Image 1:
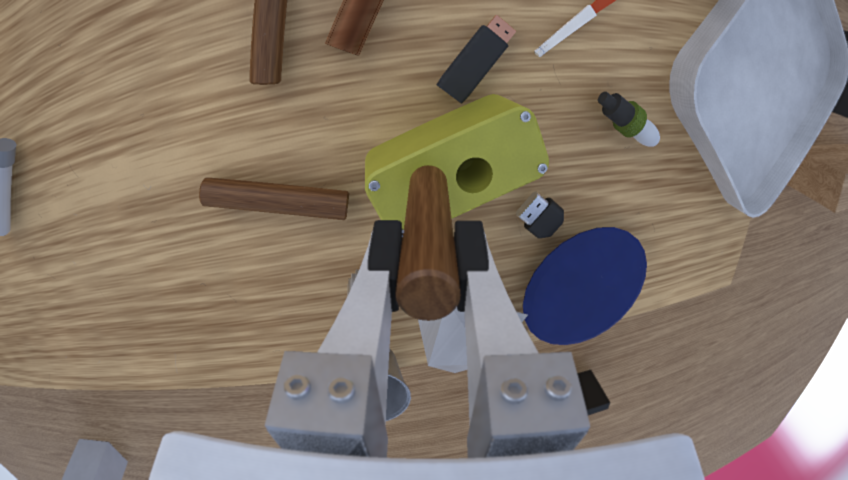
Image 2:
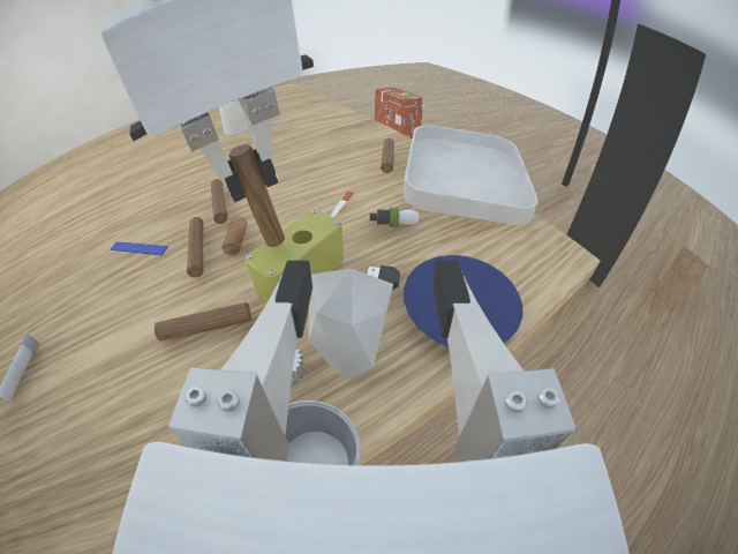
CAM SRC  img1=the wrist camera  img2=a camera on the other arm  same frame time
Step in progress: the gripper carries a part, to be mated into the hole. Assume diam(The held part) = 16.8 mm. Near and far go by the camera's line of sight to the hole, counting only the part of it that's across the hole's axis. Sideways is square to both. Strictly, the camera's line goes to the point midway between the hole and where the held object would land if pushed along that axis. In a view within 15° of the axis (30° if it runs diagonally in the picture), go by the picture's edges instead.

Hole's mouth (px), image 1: (474, 175)
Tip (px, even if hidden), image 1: (428, 182)
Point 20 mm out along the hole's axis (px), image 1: (486, 190)
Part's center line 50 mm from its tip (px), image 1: (428, 233)
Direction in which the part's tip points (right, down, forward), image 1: [0.01, -0.48, 0.88]
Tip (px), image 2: (275, 240)
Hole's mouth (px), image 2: (302, 236)
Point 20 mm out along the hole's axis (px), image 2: (299, 217)
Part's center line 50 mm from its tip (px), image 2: (255, 192)
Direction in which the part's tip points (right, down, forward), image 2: [0.11, 0.63, 0.77]
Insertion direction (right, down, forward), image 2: [-0.02, 0.69, 0.72]
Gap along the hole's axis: 5.5 mm
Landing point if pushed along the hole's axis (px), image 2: (276, 245)
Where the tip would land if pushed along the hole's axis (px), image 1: (426, 178)
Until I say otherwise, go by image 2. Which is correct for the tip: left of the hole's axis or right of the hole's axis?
Left
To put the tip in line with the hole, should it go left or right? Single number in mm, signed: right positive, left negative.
22.3
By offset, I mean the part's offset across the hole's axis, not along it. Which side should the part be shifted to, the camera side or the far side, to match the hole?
The far side, 5.2 mm.
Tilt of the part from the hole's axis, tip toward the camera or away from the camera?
Away
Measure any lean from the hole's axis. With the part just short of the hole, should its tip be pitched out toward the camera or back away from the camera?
Out toward the camera
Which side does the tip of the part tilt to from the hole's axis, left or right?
Right
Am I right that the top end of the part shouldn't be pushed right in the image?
No
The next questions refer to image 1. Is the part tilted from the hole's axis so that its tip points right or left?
Right
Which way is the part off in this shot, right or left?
It's off to the left.
